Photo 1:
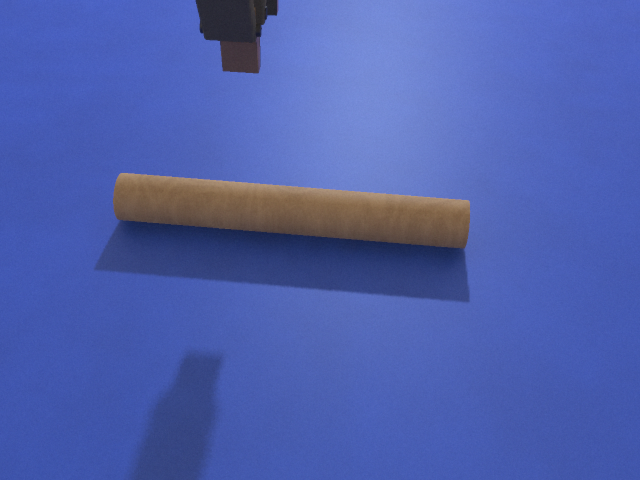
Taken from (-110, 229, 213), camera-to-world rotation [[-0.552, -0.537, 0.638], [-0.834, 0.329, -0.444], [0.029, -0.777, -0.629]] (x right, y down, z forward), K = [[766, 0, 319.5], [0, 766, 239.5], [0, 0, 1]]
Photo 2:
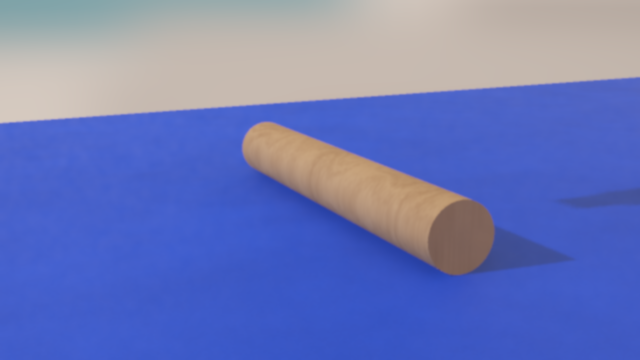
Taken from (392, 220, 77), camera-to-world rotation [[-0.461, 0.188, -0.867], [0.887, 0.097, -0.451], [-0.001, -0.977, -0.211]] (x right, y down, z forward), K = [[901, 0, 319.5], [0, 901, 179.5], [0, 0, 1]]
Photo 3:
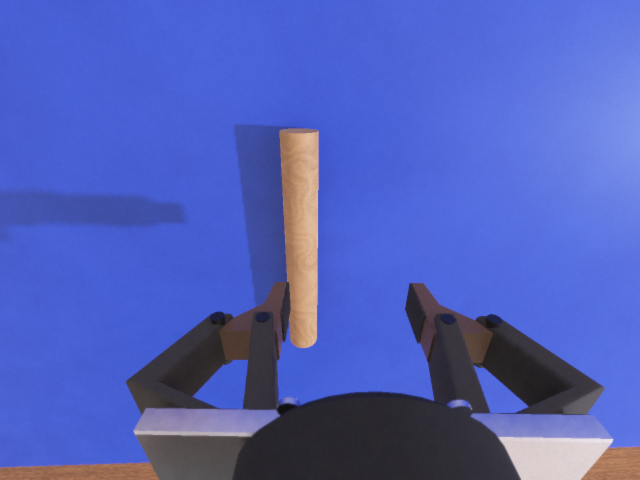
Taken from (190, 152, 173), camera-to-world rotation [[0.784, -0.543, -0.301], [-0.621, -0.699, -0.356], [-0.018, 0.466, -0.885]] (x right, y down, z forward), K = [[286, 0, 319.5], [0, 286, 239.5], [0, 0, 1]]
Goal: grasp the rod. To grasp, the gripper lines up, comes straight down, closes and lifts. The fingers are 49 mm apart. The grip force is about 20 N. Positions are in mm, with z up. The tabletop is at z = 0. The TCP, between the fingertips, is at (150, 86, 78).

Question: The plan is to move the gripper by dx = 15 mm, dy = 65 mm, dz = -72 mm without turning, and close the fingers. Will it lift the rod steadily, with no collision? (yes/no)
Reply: yes

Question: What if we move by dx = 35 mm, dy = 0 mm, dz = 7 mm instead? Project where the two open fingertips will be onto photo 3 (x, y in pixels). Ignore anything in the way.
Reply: (360, 260) and (497, 261)

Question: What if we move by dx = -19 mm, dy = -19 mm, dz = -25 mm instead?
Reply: (292, 304) and (382, 305)

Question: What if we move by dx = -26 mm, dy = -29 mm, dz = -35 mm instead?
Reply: (295, 310) and (378, 311)

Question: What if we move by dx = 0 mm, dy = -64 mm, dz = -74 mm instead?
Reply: (358, 285) and (426, 286)

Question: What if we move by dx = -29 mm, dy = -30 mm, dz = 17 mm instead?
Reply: (280, 395) and (393, 397)

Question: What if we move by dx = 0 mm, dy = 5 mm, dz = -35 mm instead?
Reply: (290, 246) and (385, 247)

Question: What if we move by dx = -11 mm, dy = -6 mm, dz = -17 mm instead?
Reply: (285, 292) and (385, 293)

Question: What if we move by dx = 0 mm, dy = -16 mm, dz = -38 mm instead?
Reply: (316, 270) and (404, 271)
